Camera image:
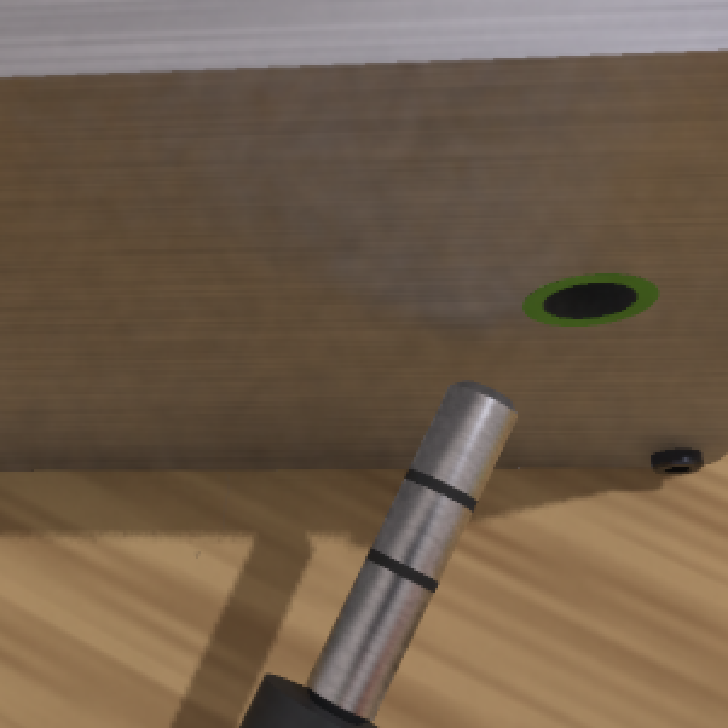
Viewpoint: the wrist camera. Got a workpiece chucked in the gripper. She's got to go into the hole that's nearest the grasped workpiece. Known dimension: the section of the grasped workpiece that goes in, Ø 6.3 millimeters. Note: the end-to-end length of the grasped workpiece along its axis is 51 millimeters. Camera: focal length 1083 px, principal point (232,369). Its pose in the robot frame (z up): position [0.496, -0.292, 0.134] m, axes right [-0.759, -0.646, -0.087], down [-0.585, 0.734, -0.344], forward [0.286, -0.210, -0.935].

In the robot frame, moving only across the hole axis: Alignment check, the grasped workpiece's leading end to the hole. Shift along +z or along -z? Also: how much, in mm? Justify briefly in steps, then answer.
Move right ≈ 8.6 mm, along [-0.76, -0.62, 0.20]
Move to the far side ≈ -8.8 mm, along [-0.15, -0.12, -0.98]
z: 8.6 × 0.2 + -8.8 × -0.98 = 10.3 mm
Answer: 10.3 mm +z

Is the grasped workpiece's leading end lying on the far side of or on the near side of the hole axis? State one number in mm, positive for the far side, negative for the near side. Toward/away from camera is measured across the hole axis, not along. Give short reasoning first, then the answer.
Tip at (487,392), hole at (589,301)
Gap along the axis ≈ 3.9 mm
Pushed straight in, it lands at (485,350)
Its miss has a component of 39.4 px to the far side
Scale that way ≈ 4.49 px/mm
Offset = 39.4 / 4.49 = 8.8 mm
Answer: 8.8

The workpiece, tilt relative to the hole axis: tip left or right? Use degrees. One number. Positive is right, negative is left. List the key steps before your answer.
Tip at (487,392)
20 mm back along its center line: (386,602)
If it were straight, that would be at (503,628)
The difference has a component of 117.3 px left
At about 12.33 px/mm, that's 117.3 / 12.33 = 9.5 mm
Its back end leans asin(9.5 / 20) = 28° that way, so its tip points right
Answer: 28

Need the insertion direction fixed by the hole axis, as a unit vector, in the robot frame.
[0.63, -0.77, 0.00]

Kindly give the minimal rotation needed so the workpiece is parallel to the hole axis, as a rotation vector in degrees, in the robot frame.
[8, 6, 27]

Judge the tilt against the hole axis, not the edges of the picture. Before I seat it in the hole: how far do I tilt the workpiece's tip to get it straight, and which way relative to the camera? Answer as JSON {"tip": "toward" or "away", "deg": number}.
{"tip": "away", "deg": 5}

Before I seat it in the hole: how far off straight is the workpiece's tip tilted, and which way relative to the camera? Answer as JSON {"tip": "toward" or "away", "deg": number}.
{"tip": "toward", "deg": 5}

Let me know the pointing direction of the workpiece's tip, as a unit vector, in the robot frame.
[0.21, -0.96, 0.17]
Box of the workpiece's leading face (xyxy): [464, 380, 511, 403]
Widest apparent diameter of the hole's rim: 95 px
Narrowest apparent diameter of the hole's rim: 35 px
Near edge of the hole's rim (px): (590,282)
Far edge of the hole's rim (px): (588,318)
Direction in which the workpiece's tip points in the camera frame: [0.45, -0.89, 0.10]
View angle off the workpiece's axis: 79°
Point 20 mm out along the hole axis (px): (616,556)
